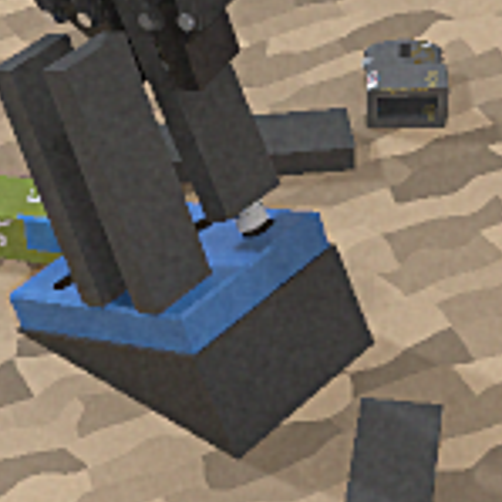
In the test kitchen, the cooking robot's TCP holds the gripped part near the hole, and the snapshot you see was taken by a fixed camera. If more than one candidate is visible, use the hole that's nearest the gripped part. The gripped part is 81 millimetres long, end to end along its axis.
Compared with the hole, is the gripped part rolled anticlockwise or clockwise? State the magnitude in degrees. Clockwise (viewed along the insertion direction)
Unclear from this view: probably between 20.0° clockwise and 26.0° anticlockwise. I'd look again from closer, or from another side.
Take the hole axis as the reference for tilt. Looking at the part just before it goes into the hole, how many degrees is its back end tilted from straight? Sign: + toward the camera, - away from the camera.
-6.5°
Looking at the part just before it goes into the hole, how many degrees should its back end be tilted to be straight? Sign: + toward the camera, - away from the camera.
+6.5°
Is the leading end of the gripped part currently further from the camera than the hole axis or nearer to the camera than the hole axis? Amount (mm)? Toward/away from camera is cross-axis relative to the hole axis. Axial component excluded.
Can't tell exactly from this view: probably between 8.0 mm nearer and 3.0 mm further. I'd look again from closer, or from another side.
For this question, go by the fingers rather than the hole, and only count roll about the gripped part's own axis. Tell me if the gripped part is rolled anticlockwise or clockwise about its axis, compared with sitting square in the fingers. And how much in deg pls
Hard to tell from this view: somewhere between 17.0° clockwise and 28.0° anticlockwise. I'd look again from closer, or from another side.
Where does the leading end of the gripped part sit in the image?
[253, 224]
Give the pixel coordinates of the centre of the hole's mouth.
[258, 228]
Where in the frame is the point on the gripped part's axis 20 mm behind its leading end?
[227, 161]
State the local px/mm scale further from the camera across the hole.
1.3
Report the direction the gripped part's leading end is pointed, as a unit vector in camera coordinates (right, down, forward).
[0.40, 0.86, 0.33]
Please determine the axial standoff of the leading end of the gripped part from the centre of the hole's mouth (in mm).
2.4 mm
